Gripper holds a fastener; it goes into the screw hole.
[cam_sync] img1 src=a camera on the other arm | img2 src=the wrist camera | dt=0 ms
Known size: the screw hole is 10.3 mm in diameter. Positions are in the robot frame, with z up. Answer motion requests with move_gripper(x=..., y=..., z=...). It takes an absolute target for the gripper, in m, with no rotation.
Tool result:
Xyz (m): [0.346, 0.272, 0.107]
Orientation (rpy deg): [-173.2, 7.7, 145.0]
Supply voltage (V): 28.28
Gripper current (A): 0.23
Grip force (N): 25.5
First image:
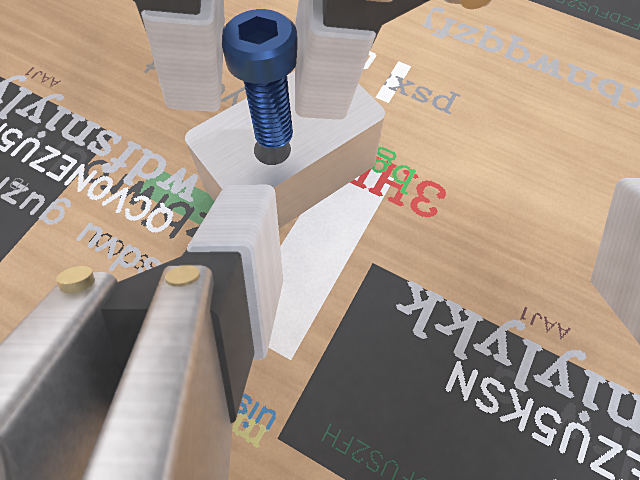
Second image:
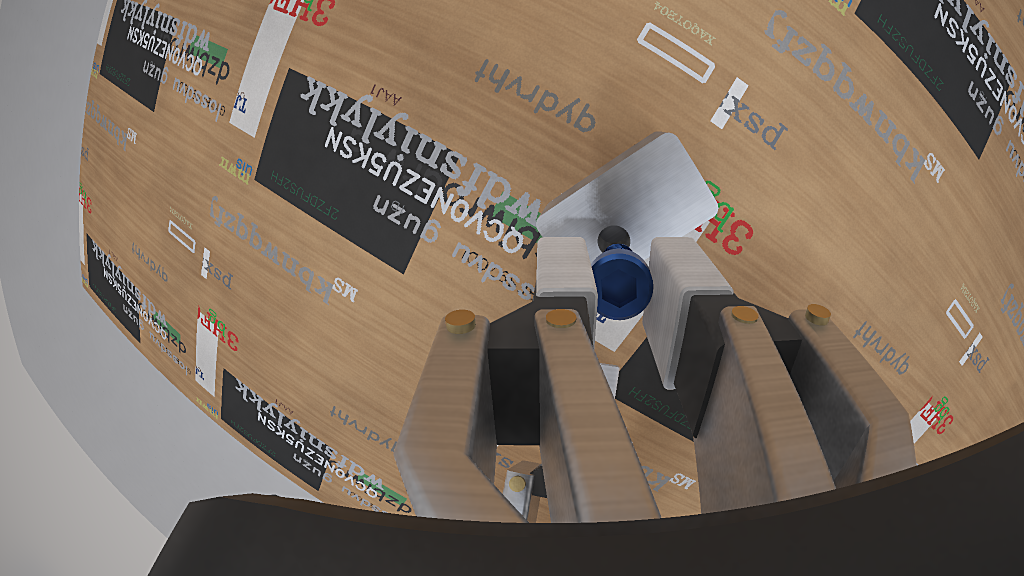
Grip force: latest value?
25.5 N

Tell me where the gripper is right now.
[0.346, 0.272, 0.107]
